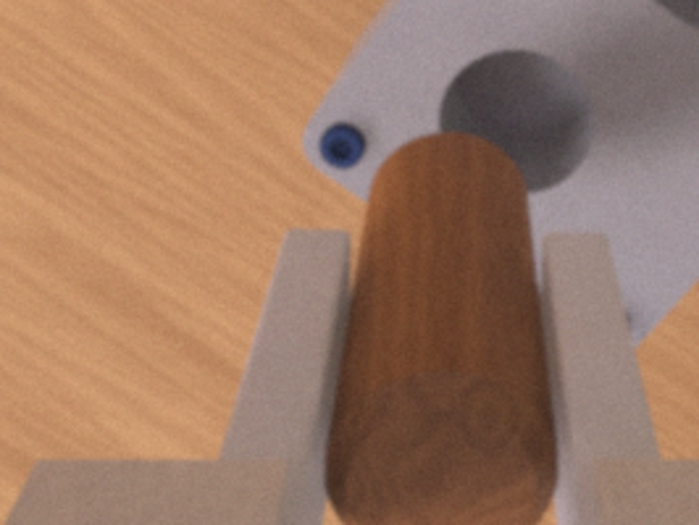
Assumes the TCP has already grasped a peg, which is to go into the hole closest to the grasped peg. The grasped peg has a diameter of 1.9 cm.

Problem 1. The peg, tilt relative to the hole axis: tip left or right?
left
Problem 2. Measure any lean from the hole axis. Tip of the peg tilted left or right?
Left
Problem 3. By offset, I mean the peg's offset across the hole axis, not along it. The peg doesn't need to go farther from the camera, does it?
No, it doesn't.
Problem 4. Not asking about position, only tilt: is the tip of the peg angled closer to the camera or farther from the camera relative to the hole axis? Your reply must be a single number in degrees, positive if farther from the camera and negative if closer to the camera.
1
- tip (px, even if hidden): x=448, y=197
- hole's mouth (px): x=516, y=123
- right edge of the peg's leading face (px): x=509, y=207
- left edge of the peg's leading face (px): x=386, y=187
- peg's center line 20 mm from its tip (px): x=446, y=287
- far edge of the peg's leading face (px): x=437, y=252
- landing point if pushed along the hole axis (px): x=464, y=137
